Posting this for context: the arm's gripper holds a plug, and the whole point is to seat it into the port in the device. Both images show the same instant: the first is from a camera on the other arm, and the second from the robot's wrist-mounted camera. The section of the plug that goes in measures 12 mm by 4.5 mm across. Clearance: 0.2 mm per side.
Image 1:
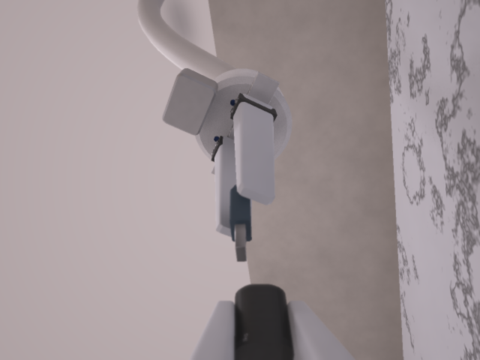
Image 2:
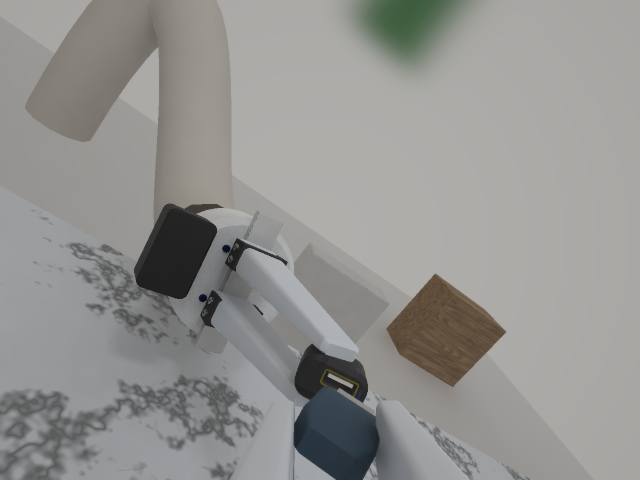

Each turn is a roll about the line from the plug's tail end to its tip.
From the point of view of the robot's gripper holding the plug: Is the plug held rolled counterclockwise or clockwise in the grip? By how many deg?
29.0° clockwise
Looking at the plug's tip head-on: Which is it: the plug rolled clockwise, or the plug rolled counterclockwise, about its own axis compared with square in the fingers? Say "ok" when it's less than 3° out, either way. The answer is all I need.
counterclockwise
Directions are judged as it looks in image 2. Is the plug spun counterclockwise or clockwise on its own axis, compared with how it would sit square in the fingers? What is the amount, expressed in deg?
29.0° clockwise
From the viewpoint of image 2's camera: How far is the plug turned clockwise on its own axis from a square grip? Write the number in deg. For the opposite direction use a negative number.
29.0
